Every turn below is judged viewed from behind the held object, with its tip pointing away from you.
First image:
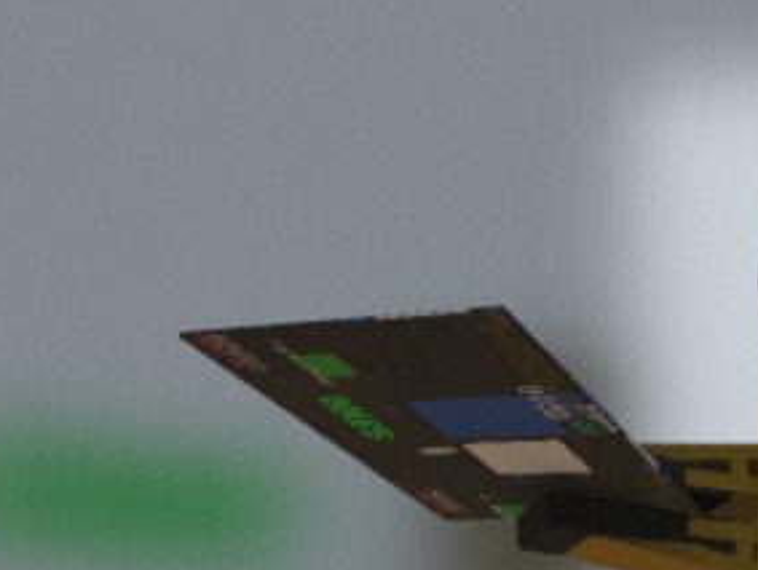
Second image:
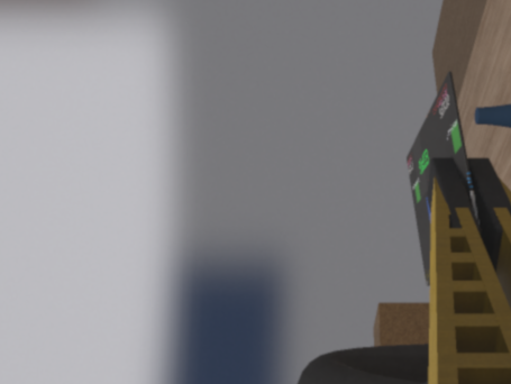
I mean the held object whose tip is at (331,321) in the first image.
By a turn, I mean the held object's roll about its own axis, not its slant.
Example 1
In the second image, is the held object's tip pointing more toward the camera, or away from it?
away
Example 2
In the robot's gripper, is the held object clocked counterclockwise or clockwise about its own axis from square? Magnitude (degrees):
7 deg counterclockwise
